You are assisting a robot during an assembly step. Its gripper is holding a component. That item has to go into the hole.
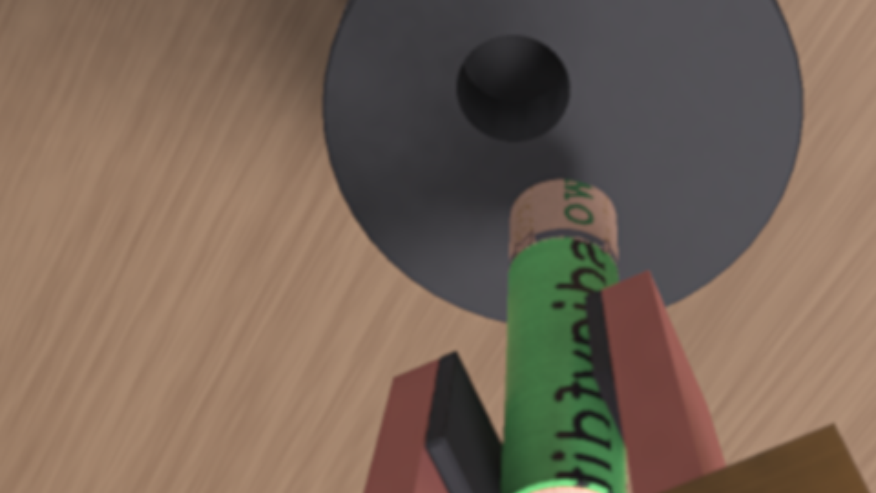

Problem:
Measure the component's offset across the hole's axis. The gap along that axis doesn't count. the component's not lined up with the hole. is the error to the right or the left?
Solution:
to the right
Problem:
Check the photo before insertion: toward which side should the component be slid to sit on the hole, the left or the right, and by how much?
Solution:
The left, 6.9 mm
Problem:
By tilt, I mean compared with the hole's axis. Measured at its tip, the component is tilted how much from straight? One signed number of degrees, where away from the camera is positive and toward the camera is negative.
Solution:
-16°
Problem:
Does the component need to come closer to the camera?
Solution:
Yes.
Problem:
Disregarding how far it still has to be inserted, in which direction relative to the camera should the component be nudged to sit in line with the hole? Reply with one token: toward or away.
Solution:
toward
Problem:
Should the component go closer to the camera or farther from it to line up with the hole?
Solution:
Closer
